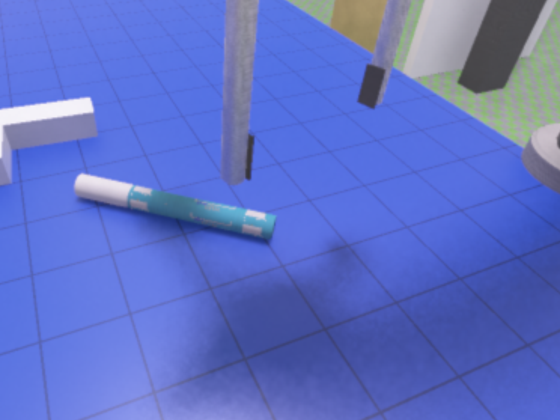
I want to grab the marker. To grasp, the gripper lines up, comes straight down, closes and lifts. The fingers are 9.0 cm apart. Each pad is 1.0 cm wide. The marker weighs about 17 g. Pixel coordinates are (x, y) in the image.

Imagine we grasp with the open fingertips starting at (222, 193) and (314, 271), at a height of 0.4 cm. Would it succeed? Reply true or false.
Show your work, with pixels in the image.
Way in: clear.
The fingers overlap it by 1.2 cm from their tips.
They meet a corner or a slope.
That's too steep for friction to hold.
Answer: false
